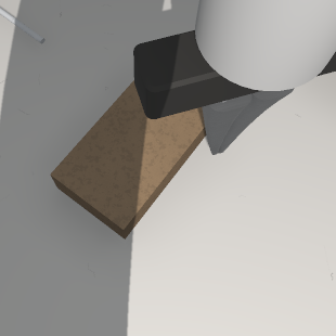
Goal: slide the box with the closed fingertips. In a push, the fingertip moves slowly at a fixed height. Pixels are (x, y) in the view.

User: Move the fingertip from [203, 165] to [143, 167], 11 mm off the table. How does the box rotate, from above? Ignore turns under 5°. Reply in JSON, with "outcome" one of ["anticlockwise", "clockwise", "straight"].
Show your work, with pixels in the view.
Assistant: In the view, it goes mostly left.
The center of mass is at [141, 143].
The push's line passes below the center of mass.
Pushing left, below the center of mass, turns it clockwise.
Answer: {"outcome": "clockwise"}
